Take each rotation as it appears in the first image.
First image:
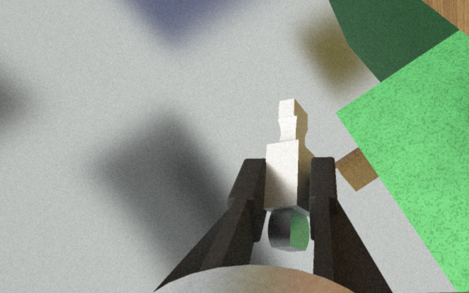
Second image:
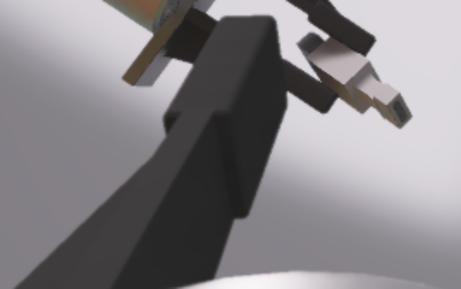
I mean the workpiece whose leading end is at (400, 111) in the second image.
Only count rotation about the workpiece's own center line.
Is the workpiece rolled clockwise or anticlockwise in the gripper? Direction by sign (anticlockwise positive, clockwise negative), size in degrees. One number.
18.3
